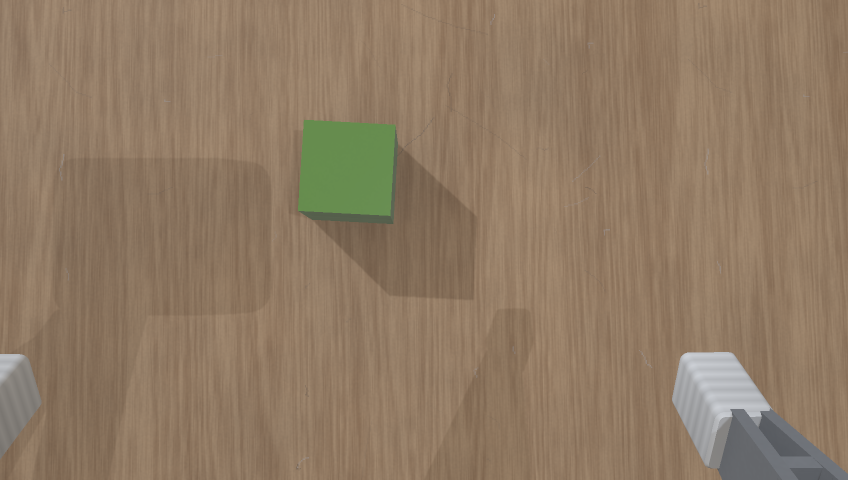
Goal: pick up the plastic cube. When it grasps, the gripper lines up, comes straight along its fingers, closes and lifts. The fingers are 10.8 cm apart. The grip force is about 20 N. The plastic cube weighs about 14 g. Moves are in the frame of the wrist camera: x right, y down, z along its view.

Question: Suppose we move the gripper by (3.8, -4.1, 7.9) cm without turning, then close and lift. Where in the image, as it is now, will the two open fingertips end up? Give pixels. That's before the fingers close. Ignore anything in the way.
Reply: (327, 177) and (707, 177)

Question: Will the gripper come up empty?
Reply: Yes

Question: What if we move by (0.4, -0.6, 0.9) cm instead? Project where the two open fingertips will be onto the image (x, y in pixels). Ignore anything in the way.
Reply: (84, 336) and (677, 335)
